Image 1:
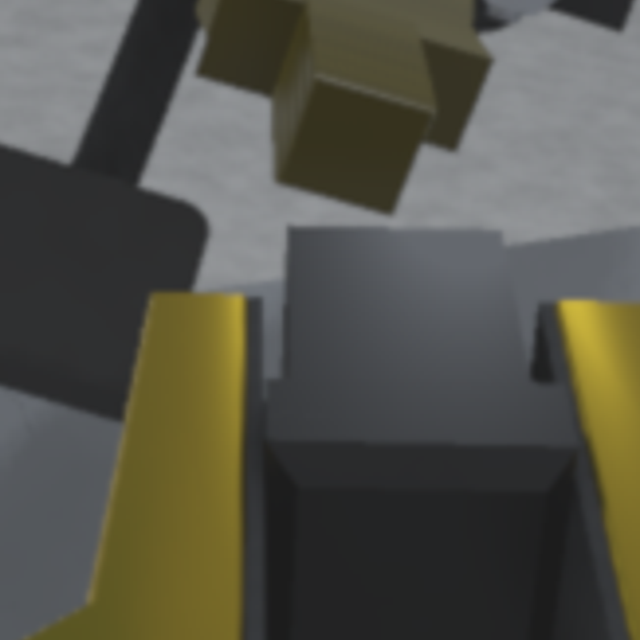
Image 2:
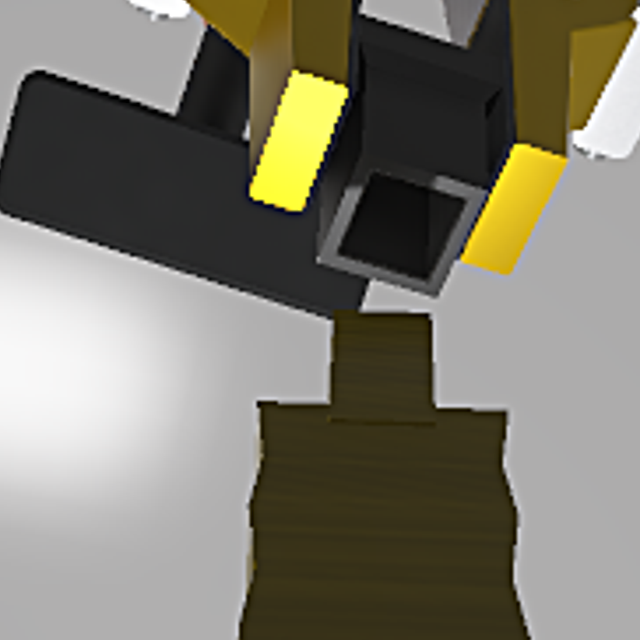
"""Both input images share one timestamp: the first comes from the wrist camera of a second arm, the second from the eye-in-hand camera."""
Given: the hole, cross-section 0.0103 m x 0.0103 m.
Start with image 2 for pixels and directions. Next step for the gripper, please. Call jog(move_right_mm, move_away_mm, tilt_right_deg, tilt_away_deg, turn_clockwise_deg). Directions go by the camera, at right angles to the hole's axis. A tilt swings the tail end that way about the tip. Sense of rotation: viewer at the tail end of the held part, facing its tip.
jog(1.9, -1.1, -1, 5, 17)

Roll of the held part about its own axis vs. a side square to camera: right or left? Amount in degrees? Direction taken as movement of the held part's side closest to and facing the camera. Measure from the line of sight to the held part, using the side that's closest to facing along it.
right, 4.3°

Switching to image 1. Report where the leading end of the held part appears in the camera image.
(355, 148)

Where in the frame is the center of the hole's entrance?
(387, 316)

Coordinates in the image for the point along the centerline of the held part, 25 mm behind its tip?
(338, 31)

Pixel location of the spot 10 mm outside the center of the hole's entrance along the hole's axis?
(380, 237)

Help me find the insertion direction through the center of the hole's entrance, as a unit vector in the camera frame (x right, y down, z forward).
[-0.02, 0.53, -0.85]

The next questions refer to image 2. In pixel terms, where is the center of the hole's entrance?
(400, 227)

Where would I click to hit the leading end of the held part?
(378, 351)

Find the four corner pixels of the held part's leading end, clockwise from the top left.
(335, 309), (428, 312), (420, 392), (330, 389)

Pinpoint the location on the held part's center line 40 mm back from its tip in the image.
(379, 607)

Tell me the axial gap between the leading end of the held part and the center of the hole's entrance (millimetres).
20.0 mm

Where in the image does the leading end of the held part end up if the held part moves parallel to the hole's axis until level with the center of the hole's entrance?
(382, 236)

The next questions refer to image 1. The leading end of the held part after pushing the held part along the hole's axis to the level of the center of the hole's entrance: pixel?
(367, 294)
